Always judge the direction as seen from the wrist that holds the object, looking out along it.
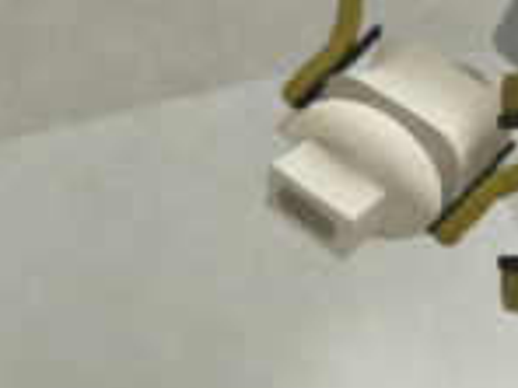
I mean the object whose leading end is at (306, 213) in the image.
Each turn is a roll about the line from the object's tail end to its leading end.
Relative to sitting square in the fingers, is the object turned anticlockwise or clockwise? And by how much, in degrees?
clockwise, 13°
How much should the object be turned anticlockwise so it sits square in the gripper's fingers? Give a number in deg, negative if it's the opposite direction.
13
